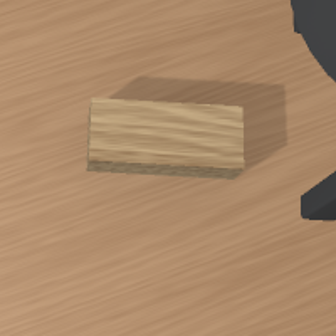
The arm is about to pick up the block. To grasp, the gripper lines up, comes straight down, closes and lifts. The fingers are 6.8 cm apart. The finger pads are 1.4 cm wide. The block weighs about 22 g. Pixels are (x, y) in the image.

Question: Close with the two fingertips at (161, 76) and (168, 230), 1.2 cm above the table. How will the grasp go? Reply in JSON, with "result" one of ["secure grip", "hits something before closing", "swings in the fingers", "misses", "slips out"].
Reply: {"result": "secure grip"}
